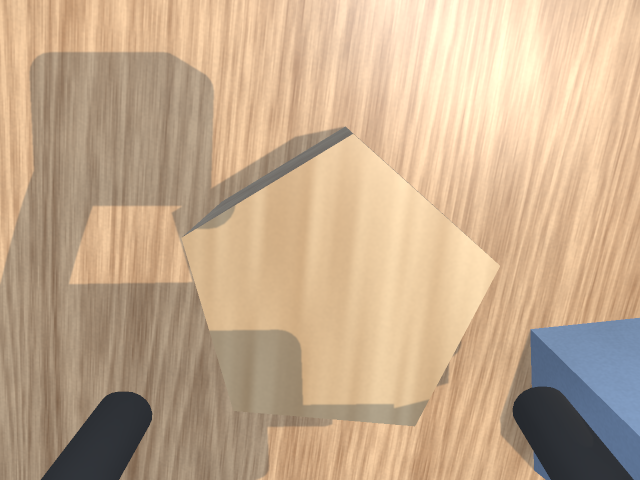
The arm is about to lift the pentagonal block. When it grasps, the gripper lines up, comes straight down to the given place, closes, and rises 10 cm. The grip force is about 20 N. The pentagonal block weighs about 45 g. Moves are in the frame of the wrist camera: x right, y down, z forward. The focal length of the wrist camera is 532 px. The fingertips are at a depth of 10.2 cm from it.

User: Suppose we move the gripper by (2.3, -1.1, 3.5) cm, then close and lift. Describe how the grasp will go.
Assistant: A finger hits the pentagonal block on the way in.

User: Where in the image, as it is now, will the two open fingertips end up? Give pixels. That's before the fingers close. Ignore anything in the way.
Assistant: (284, 324) and (548, 321)
